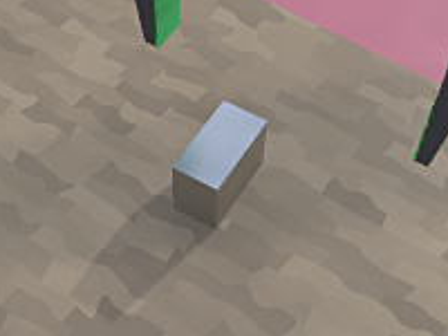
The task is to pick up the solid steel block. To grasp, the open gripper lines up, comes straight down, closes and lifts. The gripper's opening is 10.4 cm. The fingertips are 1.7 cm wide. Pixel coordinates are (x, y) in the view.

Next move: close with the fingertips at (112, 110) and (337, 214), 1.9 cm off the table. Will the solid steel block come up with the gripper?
Yes.
